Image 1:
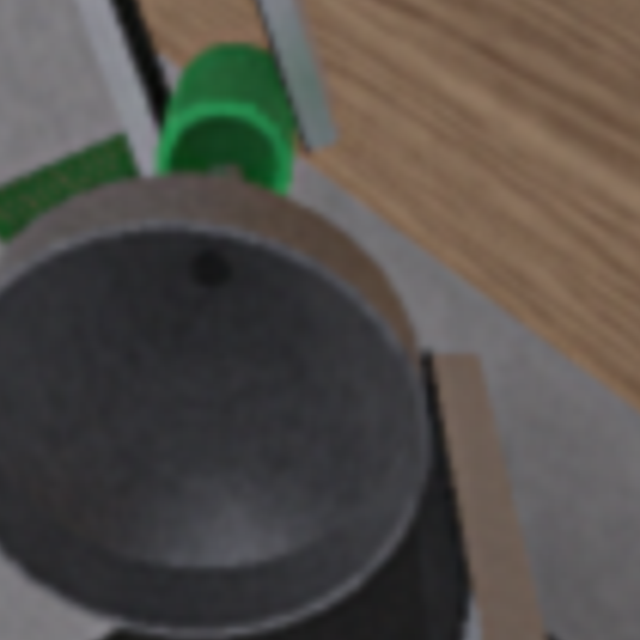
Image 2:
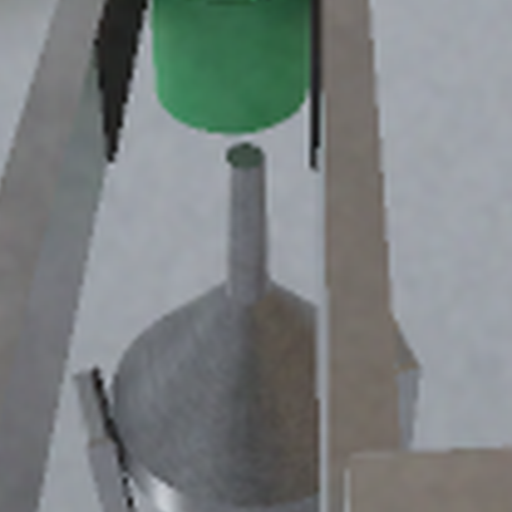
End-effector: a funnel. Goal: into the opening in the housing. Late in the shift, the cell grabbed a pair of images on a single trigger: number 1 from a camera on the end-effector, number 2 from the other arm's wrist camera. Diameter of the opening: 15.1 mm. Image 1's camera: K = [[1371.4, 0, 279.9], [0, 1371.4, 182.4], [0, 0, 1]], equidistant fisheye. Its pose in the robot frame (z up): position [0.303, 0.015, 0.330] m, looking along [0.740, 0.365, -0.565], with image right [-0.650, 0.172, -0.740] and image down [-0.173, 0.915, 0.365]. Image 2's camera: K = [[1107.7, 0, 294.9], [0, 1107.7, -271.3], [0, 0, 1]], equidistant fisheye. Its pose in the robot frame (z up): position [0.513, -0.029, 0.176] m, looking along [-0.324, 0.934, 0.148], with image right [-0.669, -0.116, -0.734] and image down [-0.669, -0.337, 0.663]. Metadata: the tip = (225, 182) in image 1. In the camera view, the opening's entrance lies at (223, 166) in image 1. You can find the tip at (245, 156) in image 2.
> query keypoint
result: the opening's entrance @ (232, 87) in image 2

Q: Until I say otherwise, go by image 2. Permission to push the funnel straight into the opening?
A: Yes. It's lined up and straight, so guide it straight in.
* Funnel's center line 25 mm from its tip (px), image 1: (211, 266)
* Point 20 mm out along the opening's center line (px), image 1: (212, 226)
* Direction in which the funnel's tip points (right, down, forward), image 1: [0.03, -0.38, 0.93]
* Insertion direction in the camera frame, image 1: [0.03, -0.38, 0.93]
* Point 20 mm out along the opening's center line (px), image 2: (235, 201)
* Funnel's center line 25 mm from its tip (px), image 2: (247, 283)
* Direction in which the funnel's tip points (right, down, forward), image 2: [0.01, -0.94, -0.34]
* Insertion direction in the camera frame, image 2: [0.01, -0.94, -0.34]
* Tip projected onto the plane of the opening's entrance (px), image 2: (244, 95)
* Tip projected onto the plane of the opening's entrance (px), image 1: (230, 153)
